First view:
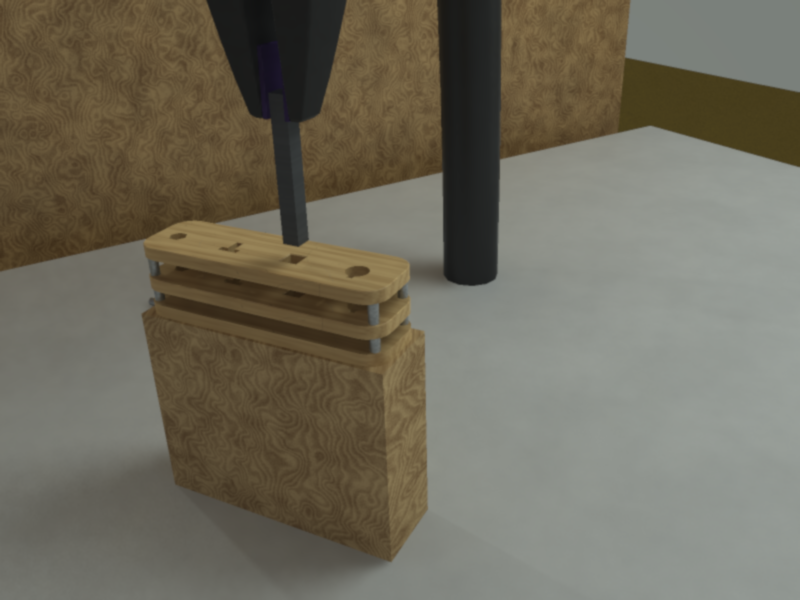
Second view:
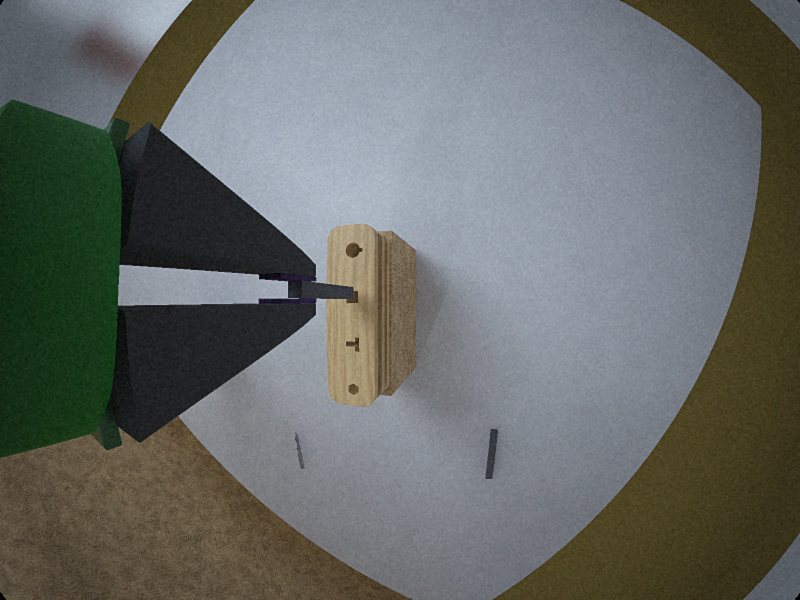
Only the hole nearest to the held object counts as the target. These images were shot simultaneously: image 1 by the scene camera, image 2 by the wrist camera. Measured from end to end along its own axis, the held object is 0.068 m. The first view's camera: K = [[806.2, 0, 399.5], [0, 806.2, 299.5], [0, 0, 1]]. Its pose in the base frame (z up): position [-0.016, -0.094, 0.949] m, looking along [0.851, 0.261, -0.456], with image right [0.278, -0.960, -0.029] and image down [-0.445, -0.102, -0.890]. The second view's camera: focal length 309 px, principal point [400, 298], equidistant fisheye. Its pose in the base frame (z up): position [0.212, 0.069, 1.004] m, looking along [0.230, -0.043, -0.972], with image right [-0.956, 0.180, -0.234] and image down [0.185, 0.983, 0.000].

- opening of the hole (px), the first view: [293, 258]
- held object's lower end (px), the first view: [296, 242]
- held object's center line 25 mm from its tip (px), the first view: [291, 190]
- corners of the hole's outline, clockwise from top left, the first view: [279, 260], [290, 253], [306, 256], [295, 263]
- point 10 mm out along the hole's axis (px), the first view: [291, 238]
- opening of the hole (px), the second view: [352, 297]
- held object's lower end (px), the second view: [347, 293]
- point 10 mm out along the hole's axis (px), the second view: [346, 297]
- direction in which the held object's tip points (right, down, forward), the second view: [0.22, 0.01, 0.97]
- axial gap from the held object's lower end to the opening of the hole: 8.9 mm
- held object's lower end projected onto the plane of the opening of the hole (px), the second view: [352, 293]
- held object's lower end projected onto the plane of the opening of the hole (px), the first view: [297, 259]
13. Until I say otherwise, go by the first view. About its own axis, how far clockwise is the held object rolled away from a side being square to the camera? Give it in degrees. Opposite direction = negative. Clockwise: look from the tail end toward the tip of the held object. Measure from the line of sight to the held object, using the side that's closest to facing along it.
35
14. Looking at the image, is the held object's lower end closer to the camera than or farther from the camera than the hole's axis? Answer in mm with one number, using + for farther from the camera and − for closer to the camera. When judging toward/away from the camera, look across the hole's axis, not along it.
-1.9
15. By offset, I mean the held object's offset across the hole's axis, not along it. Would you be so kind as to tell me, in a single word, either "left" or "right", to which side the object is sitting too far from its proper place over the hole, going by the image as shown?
right
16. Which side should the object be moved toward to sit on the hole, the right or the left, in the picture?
left
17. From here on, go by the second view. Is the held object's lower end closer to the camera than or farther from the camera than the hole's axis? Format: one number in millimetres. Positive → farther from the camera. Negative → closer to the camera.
-0.3
